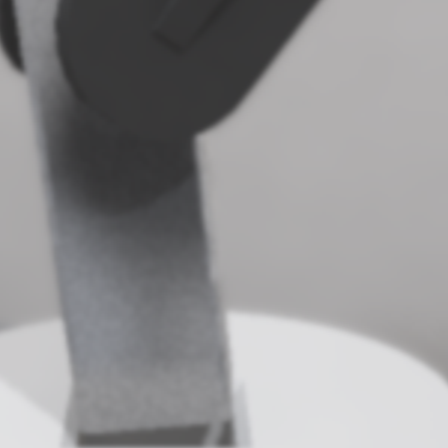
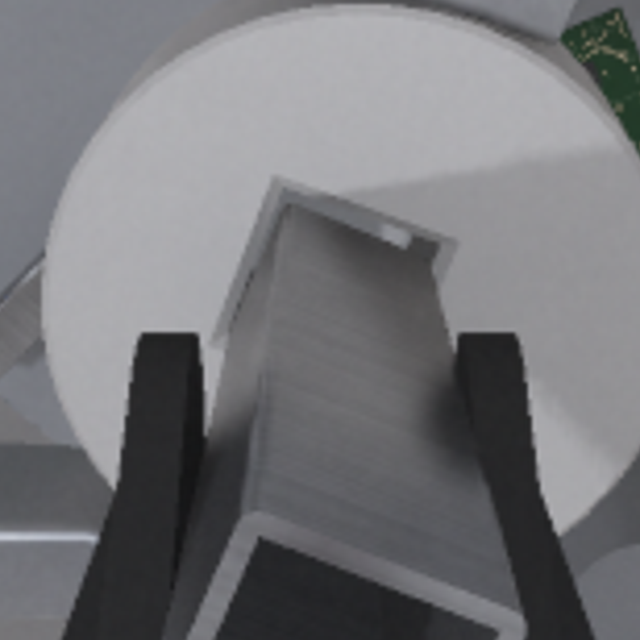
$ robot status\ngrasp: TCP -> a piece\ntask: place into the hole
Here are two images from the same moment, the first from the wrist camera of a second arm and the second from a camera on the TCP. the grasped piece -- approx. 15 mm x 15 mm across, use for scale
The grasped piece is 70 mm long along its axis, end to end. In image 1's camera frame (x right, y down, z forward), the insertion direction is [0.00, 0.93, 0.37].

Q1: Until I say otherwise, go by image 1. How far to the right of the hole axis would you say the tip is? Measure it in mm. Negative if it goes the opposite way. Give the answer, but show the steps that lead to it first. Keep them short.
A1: Tip at [158, 397], hole at [157, 412]
Gap along the axis ≈ 1.7 mm
Pushed straight in, it lands at [158, 413]
Its miss has a component of 1.9 px to the right
Scale that way ≈ 9.85 px/mm
Offset = 1.9 / 9.85 = 0.2 mm
Answer: 0.2
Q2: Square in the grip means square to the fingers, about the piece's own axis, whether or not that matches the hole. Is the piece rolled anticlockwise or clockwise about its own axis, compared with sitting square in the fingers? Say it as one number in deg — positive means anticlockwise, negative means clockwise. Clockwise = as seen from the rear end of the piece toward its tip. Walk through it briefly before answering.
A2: Across its tip, its midline runs from [85, 404] to [232, 391]
Square in the fingers, that would run from [88, 415] to [227, 380]
So it's rolled about 23° clockwise
Answer: -23
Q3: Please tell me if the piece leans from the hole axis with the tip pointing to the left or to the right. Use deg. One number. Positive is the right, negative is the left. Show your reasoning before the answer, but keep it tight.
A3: Tip at [158, 397]
20 mm back along its center line: [134, 205]
If it were straight, that would be at [158, 203]
The difference has a component of 23.3 px to the left
At about 10.46 px/mm, that's 23.3 / 10.46 = 2.2 mm
Its rear end leans asin(2.2 / 20) = 6° that way, so its tip points to the right
Answer: 6
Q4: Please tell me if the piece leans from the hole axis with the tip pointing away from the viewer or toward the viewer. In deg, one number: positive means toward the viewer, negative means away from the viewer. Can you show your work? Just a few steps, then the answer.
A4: If it were straight, the piece would be seen about 68° from end-on
It's seen about 68° from end-on
Its rear end leans 68 - 68 = 0°
Answer: 0
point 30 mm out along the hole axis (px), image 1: [155, 116]
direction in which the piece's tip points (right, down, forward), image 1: [0.11, 0.92, 0.38]
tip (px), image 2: [329, 302]
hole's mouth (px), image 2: [332, 294]
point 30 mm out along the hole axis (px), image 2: [321, 442]
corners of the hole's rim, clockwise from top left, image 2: [282, 191], [441, 249], [380, 394], [225, 338]
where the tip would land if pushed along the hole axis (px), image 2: [329, 295]
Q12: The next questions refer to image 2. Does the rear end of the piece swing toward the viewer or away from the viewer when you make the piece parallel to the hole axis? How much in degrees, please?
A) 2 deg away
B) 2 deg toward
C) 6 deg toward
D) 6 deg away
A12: D
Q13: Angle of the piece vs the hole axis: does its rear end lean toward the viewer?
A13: yes
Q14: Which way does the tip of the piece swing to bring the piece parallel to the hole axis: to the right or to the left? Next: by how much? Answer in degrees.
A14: right, 1 deg
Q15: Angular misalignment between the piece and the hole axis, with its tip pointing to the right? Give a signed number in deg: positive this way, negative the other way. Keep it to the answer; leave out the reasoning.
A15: -1
